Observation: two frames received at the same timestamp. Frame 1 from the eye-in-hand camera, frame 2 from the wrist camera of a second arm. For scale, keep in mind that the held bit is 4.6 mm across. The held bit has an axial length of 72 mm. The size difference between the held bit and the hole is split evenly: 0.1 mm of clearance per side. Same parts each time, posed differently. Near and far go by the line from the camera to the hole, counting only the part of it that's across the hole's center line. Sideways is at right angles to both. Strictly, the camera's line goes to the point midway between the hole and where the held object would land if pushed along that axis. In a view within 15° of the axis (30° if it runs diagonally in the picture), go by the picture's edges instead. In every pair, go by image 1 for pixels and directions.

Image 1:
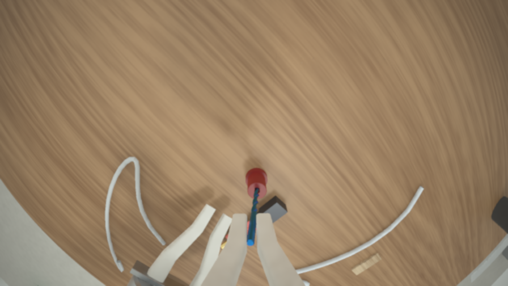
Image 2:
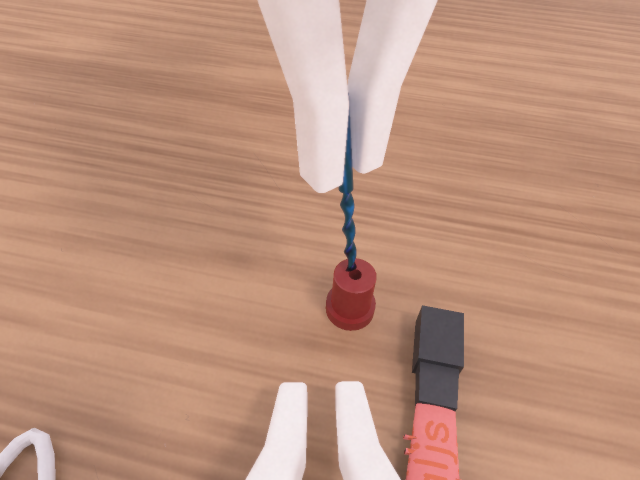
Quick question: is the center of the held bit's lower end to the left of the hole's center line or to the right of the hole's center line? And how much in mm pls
0.3 mm right
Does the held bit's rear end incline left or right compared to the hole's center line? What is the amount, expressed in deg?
4.5° left
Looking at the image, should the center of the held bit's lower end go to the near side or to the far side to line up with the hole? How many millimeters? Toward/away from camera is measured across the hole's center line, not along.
2.7 mm to the far side
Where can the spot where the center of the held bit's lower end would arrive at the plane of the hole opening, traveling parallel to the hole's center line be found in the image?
x=257, y=188
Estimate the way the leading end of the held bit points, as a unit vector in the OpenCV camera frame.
[0.08, -0.23, 0.97]

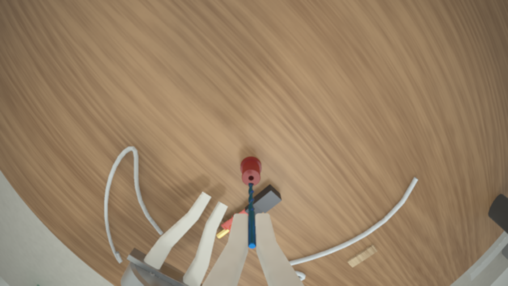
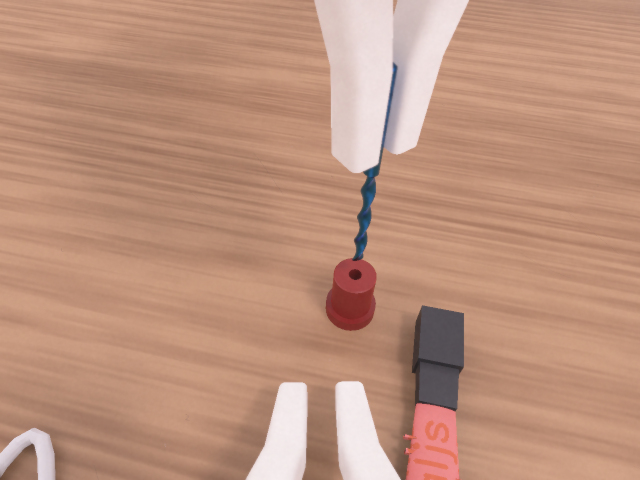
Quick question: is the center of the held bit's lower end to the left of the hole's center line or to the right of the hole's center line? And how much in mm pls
0.0 mm
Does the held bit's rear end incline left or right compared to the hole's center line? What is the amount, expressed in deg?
0.0°
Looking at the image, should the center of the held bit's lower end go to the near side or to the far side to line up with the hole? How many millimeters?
0.0 mm
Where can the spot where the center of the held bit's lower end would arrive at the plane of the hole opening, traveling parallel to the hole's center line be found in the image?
x=251, y=178
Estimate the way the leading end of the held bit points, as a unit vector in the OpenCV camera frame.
[-0.01, -0.32, 0.95]

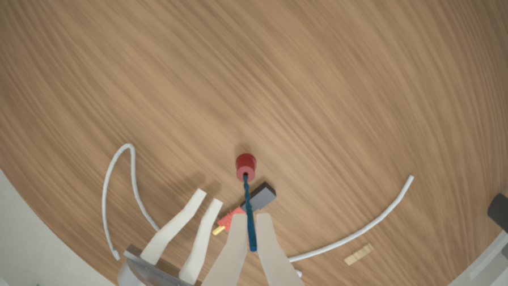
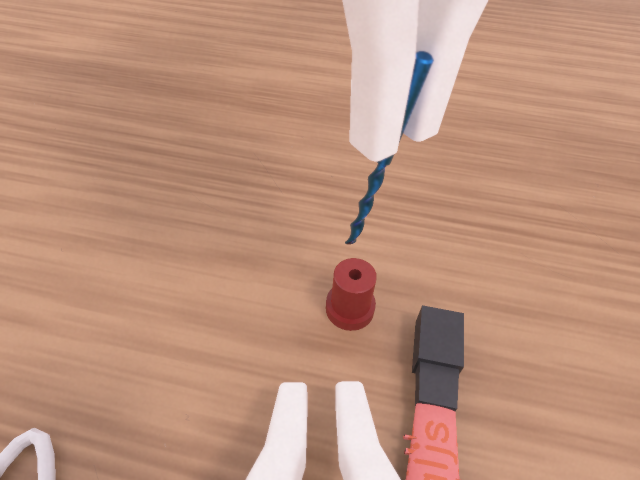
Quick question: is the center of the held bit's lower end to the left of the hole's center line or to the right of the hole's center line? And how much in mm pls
0.0 mm
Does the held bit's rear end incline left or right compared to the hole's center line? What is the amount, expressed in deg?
4.6° right
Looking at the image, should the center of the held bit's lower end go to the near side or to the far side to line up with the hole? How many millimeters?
5.0 mm to the far side
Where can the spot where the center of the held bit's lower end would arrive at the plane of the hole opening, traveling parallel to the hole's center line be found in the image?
x=245, y=169
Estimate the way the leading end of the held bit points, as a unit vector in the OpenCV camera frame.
[-0.08, -0.45, 0.89]

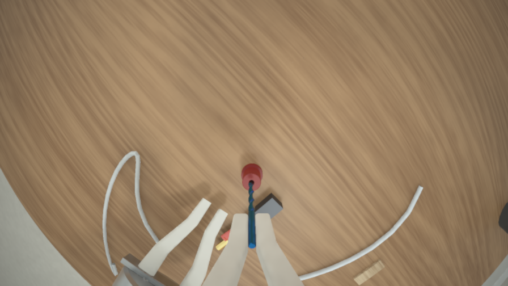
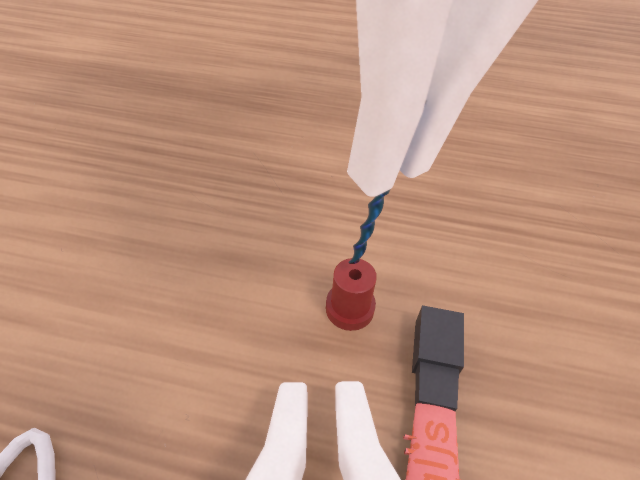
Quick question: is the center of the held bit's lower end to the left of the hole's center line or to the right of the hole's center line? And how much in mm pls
0.2 mm left
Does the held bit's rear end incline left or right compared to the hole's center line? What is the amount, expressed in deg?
1.9° right
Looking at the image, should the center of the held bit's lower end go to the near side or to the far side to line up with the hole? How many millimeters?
1.4 mm to the far side
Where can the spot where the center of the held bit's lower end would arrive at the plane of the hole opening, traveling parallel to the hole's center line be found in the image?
x=251, y=181
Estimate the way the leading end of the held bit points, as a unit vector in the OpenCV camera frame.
[-0.01, -0.32, 0.95]

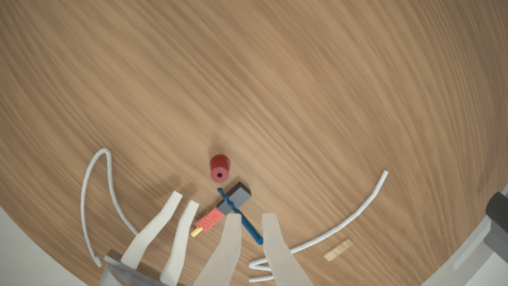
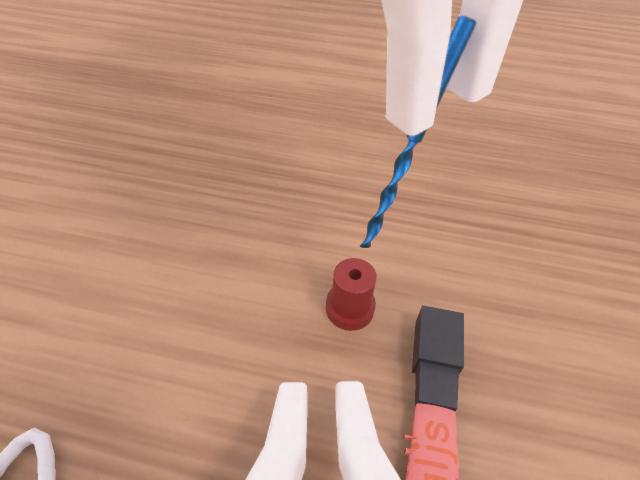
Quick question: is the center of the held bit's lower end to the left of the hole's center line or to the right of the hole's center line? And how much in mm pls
0.2 mm right
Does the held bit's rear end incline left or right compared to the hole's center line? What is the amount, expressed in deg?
19.1° right
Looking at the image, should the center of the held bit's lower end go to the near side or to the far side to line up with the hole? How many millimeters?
2.6 mm to the near side
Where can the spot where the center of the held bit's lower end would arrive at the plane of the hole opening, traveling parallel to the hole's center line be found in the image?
x=219, y=177
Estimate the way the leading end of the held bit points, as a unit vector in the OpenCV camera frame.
[-0.43, -0.25, 0.87]

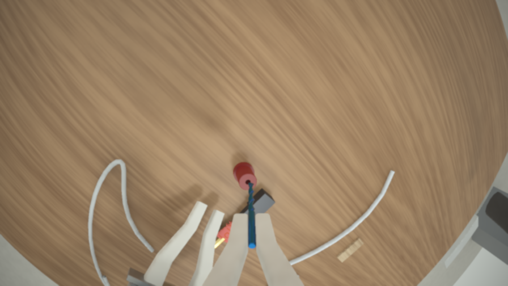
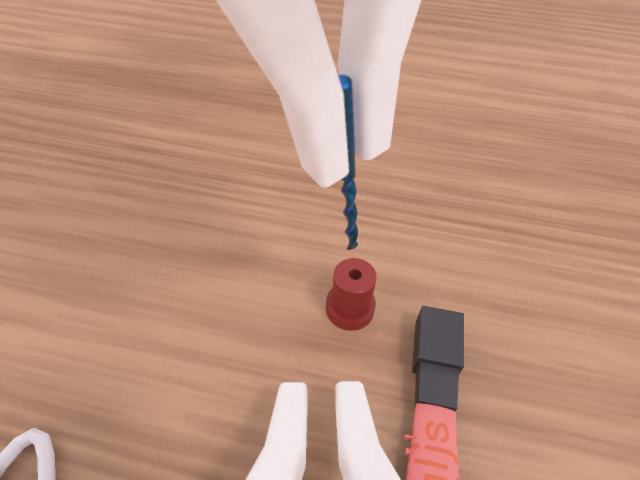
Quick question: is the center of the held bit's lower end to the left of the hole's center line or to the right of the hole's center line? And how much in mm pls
1.8 mm right
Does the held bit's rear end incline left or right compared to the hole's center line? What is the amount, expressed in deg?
11.8° left
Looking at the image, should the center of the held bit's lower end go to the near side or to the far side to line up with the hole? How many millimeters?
3.6 mm to the far side
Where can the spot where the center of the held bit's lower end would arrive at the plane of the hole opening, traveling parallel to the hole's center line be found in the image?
x=248, y=177
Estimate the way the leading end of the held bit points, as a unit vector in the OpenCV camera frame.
[-0.01, -0.32, 0.95]
